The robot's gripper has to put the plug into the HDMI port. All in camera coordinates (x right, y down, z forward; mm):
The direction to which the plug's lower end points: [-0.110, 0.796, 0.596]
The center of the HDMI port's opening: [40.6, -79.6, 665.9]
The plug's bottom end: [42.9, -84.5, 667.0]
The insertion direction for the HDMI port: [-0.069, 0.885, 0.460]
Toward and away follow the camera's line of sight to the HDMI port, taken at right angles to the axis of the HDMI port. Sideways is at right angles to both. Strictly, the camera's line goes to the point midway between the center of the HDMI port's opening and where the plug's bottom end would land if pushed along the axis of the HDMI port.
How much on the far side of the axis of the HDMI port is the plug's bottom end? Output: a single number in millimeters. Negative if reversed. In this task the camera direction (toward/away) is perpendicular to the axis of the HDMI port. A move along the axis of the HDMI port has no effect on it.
3
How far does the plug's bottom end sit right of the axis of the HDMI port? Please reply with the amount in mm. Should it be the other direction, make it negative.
2
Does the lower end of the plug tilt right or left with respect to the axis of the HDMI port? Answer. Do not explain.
left
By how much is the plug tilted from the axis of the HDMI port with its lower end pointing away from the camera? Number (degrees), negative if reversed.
9
